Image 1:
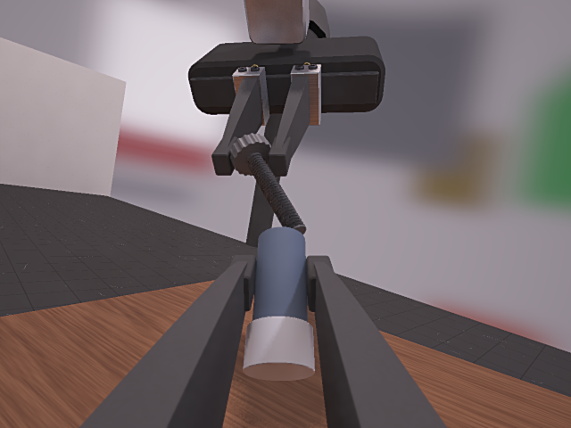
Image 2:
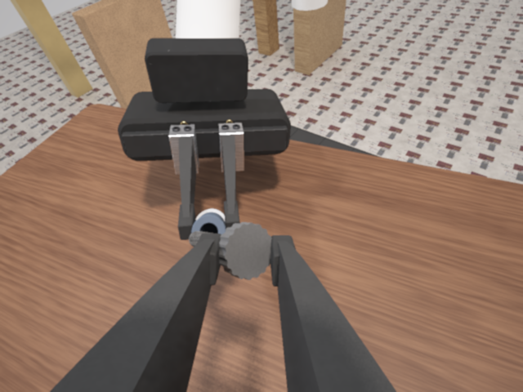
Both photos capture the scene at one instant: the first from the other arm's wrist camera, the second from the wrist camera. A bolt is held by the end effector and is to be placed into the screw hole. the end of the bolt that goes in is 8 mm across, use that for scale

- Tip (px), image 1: (297, 233)
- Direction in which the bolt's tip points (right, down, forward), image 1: [0.42, 0.71, -0.56]
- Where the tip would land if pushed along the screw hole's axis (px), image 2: (197, 237)
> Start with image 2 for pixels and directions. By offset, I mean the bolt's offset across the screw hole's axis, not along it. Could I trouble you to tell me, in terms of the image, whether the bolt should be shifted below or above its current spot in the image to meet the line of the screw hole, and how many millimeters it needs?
Above, 3 mm
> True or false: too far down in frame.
True
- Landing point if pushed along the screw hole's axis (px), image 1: (297, 244)
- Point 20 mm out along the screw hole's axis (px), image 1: (282, 197)
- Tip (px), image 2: (196, 239)
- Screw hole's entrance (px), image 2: (208, 231)
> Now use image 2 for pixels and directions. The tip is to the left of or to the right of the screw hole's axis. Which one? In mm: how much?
Left, 6 mm
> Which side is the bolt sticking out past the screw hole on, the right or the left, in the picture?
left
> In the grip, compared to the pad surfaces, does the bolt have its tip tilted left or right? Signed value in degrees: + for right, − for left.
-31
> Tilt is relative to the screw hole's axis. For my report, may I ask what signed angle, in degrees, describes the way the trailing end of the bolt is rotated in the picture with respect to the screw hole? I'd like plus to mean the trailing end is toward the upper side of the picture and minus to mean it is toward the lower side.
+2°
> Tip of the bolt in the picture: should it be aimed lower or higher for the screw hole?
higher
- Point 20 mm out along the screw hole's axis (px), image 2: (206, 236)
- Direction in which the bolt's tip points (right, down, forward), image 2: [-0.54, 0.04, 0.84]
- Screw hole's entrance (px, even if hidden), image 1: (281, 240)
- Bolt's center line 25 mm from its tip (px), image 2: (218, 244)
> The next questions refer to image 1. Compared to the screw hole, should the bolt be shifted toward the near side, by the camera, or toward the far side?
Toward the near side, 3 mm.
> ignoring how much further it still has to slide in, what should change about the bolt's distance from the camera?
make it closer
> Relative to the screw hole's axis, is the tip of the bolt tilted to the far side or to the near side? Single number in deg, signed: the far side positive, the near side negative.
0
